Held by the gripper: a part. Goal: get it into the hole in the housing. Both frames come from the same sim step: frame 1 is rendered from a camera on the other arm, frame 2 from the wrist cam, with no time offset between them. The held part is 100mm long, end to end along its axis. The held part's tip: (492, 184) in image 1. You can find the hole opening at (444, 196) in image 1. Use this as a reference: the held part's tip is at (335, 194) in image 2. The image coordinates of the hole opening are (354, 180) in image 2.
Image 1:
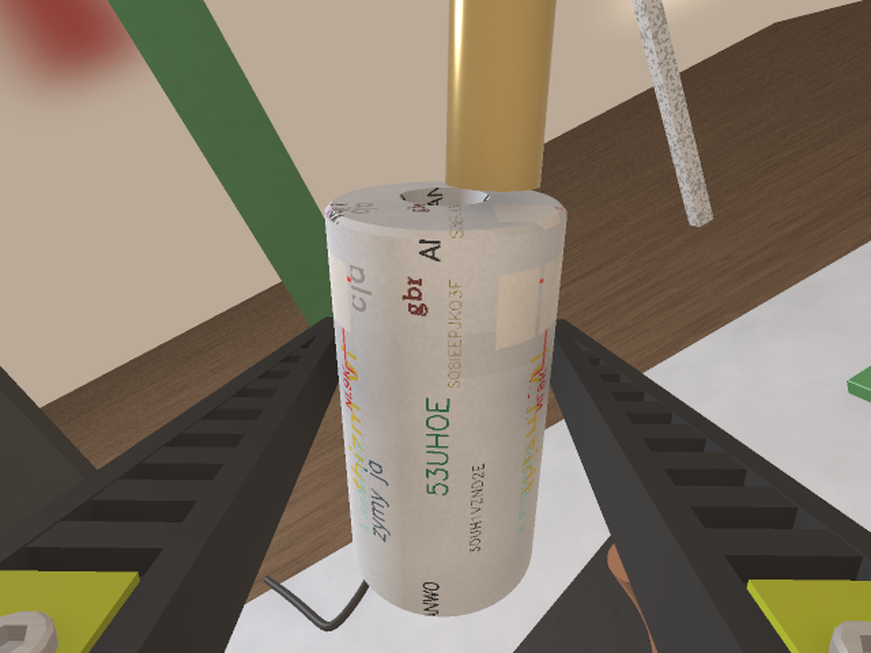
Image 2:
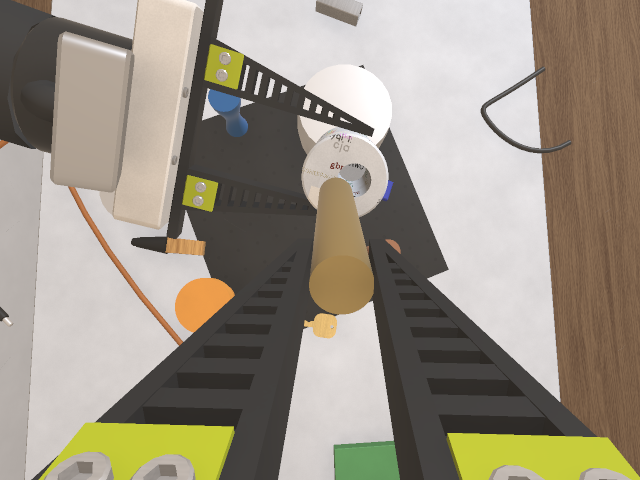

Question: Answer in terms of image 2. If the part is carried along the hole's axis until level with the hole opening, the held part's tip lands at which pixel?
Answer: (335, 192)
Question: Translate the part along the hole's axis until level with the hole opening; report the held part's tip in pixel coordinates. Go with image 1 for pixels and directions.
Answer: (491, 204)
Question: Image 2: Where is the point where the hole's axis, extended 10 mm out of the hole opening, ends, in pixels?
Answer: (354, 184)
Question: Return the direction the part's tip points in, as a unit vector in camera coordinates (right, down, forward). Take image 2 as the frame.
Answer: [0.01, -0.33, 0.94]
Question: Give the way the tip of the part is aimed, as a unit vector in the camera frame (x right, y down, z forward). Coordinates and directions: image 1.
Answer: [-0.02, 0.92, 0.38]
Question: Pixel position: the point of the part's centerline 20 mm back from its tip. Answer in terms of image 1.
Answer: (499, 56)
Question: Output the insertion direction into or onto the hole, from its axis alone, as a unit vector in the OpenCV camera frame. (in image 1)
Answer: [-0.01, 0.91, 0.41]
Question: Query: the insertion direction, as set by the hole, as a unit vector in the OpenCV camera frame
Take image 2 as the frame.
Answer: [0.04, -0.31, 0.95]
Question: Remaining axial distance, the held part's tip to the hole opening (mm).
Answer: 3.5 mm
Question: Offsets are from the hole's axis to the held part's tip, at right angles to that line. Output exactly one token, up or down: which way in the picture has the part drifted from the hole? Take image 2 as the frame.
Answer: down
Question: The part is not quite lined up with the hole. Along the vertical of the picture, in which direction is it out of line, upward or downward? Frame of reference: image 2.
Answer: Downward
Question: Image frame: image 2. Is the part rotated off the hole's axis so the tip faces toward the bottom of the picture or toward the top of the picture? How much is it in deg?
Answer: up, 1.2 degrees
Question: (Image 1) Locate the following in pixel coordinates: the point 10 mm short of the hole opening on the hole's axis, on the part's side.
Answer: (444, 140)
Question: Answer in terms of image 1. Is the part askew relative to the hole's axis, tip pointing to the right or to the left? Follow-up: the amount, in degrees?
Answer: left, 0.6 degrees
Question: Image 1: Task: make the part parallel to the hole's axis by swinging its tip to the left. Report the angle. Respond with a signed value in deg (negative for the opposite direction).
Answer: -0.6
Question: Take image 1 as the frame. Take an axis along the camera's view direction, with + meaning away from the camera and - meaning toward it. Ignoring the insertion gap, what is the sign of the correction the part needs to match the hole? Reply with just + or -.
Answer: +
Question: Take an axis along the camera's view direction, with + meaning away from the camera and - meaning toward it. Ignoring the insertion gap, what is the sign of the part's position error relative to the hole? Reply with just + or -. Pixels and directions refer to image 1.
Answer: -
